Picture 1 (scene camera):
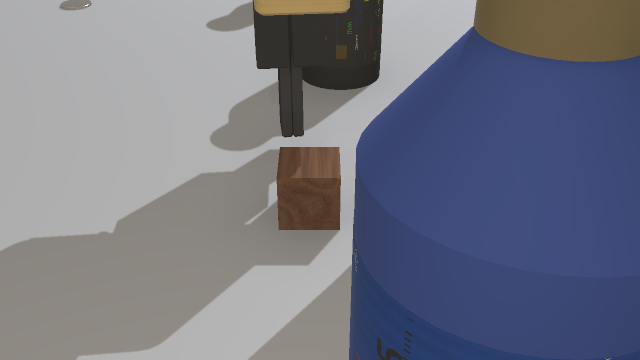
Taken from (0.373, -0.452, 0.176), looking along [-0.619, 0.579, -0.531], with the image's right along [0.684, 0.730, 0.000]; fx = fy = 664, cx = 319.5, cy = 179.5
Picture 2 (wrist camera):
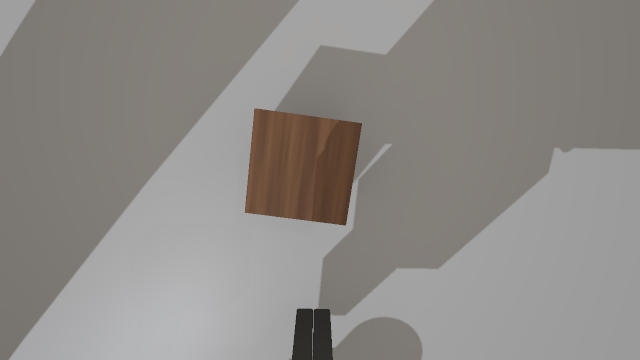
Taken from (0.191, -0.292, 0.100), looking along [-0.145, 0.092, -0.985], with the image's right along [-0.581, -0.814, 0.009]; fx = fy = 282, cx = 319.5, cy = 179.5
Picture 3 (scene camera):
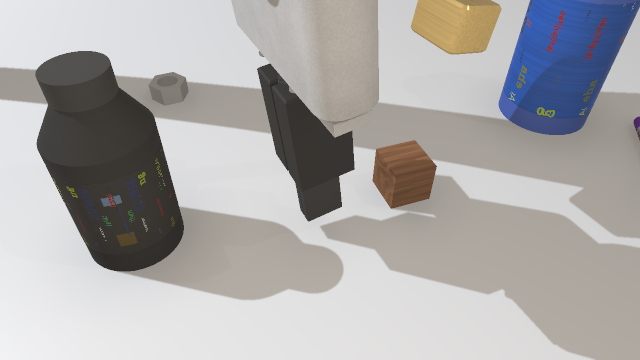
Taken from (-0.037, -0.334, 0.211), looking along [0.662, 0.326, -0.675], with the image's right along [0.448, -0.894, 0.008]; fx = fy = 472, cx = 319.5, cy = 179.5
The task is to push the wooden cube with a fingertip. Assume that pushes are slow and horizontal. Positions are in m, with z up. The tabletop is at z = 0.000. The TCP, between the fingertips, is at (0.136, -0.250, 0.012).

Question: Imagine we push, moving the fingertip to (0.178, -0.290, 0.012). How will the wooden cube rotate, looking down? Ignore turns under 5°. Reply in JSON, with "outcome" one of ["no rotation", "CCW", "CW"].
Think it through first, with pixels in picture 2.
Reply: The push goes from (312, 332) to (338, 169).
In picture 2, it goes mostly up.
The center of mass is at (304, 163).
The push's line passes right of the center of mass.
Pushing up, right of the center of mass, turns it counterclockwise.
Answer: {"outcome": "CCW"}

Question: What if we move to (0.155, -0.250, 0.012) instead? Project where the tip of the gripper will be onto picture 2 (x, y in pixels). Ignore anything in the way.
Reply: (279, 293)

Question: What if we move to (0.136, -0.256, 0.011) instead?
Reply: (325, 320)

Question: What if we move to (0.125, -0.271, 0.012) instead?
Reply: (380, 324)

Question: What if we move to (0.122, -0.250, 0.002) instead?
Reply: (333, 340)

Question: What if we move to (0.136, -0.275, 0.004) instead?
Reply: (367, 282)
